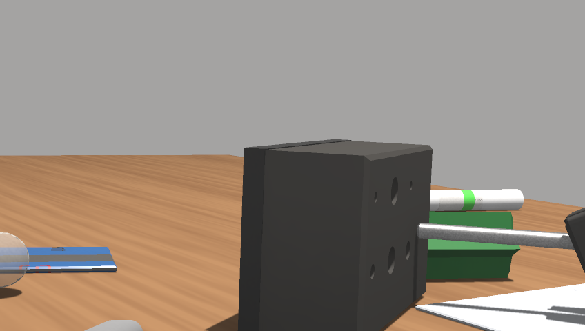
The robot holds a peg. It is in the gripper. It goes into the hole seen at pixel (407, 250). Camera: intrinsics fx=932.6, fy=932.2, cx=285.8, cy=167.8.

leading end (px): x=417, y=230
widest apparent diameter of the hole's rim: 19 px
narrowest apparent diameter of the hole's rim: 4 px
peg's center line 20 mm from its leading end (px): x=493, y=235
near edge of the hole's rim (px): x=405, y=250
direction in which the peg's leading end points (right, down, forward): [-0.97, -0.06, 0.23]
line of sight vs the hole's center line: 77°

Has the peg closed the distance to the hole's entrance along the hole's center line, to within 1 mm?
yes
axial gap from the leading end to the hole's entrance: 0 mm
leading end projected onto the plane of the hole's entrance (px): x=416, y=230
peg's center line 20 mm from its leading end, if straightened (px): x=493, y=236
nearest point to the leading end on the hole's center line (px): x=409, y=250

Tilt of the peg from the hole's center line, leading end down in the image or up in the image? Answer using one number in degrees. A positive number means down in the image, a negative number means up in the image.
1

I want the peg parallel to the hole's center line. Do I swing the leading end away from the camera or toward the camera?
away

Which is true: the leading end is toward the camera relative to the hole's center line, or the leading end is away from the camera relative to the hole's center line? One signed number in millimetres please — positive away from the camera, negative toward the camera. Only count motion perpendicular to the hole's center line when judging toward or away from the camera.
8

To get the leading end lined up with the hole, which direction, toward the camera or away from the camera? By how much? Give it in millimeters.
8 mm toward
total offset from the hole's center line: 10 mm
